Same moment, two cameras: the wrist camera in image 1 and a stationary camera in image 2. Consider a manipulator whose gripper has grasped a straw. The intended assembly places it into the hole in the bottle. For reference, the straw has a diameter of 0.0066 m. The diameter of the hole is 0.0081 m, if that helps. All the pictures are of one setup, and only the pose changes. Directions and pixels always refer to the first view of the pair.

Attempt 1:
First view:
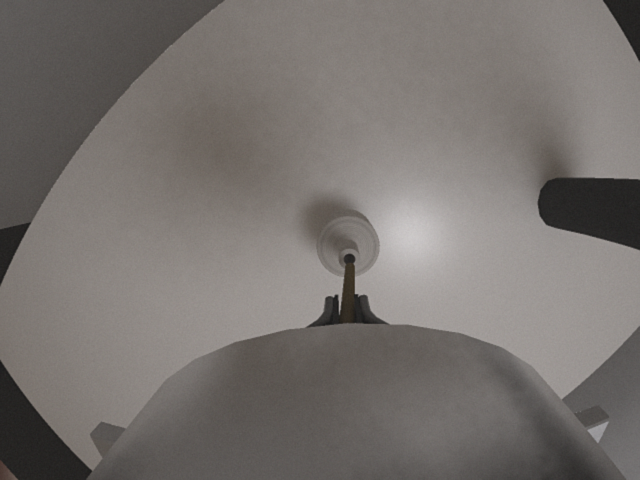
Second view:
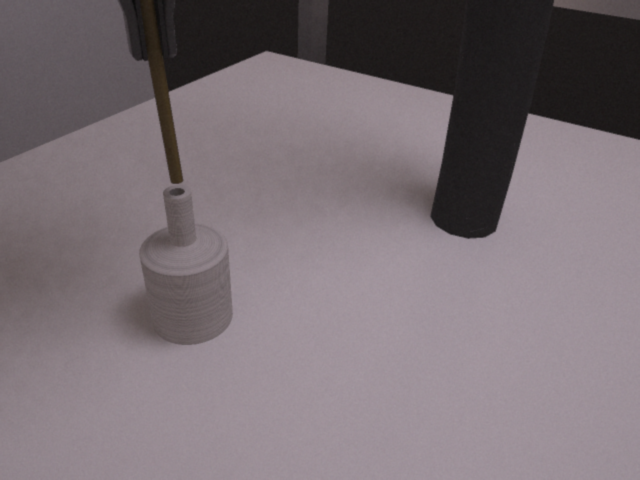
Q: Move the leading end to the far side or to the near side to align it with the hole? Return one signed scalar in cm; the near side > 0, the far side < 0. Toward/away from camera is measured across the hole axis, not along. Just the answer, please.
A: +0.33

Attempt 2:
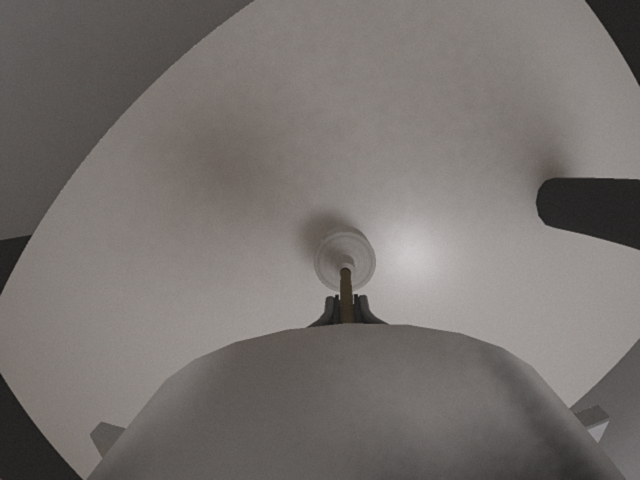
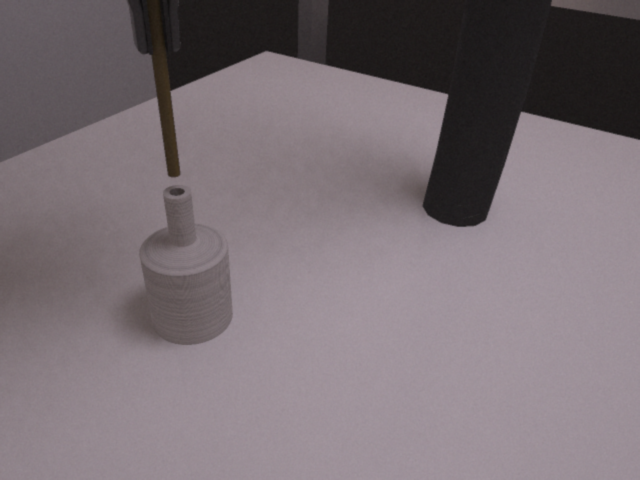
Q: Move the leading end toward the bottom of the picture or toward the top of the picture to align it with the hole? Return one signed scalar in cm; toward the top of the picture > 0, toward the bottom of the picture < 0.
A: -0.18
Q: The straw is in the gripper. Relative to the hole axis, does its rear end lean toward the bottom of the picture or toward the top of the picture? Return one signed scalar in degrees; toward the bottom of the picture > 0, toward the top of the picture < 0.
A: 0
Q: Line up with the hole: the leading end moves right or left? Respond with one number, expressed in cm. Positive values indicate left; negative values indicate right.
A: -0.01

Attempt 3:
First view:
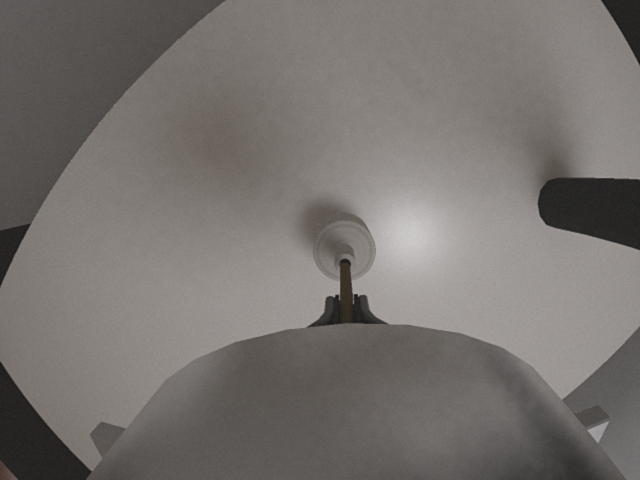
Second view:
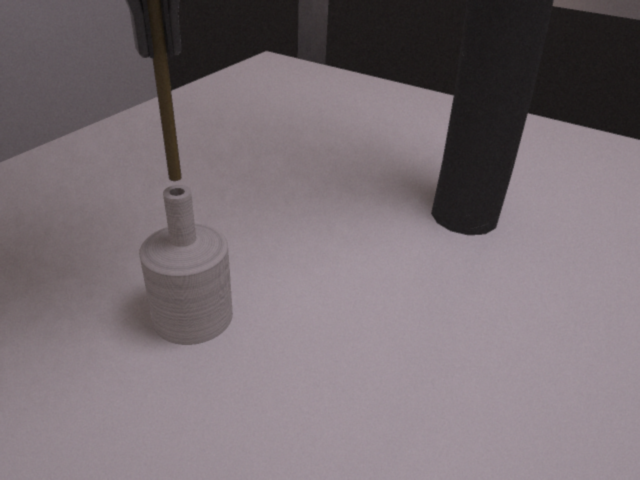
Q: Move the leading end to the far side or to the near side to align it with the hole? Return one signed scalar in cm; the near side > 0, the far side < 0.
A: 0.00
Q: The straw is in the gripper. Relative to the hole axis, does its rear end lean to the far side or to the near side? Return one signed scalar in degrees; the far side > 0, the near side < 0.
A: 0
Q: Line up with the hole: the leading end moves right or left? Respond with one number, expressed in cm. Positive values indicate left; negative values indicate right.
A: 0.00
